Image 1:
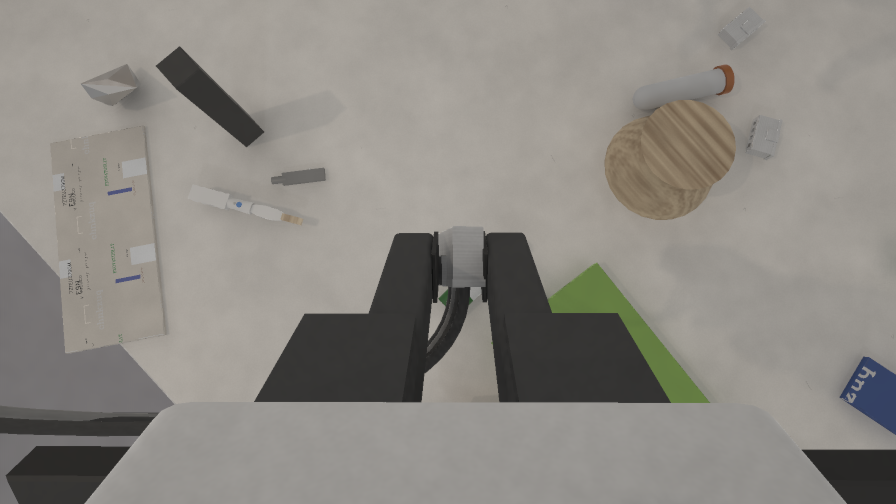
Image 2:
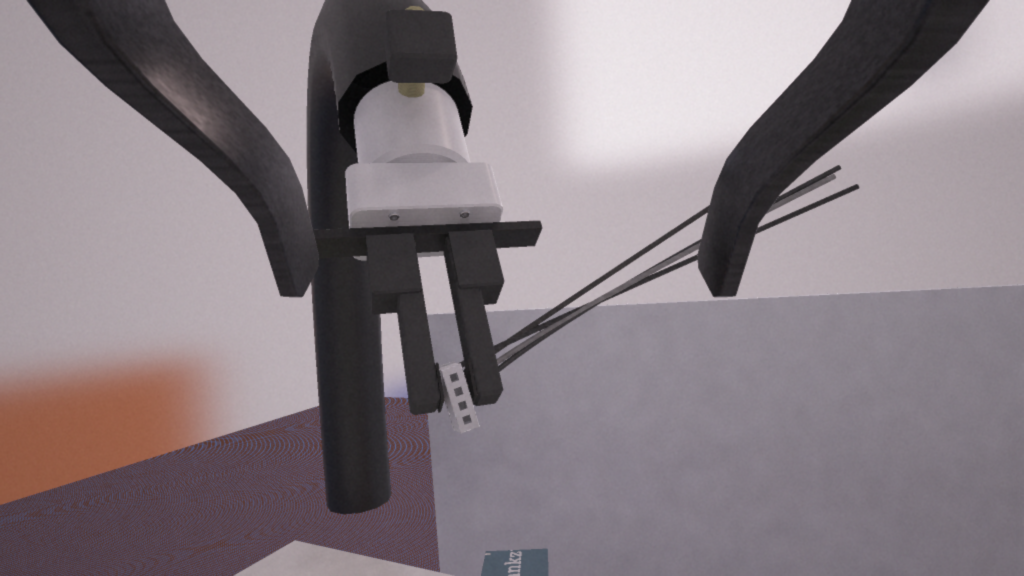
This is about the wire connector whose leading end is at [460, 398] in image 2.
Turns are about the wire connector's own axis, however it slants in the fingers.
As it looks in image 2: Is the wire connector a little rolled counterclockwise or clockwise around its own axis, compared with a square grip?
Counterclockwise
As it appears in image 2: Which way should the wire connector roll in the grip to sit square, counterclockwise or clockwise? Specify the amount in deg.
Clockwise, 11°
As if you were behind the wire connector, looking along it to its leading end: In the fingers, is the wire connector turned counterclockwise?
No
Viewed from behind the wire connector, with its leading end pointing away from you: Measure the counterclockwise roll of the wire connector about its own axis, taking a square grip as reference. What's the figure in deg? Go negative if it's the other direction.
-11
